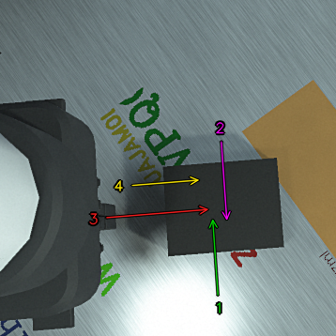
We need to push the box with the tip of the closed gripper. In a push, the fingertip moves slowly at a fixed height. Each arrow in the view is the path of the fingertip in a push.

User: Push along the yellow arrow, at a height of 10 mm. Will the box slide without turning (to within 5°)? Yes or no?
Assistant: No
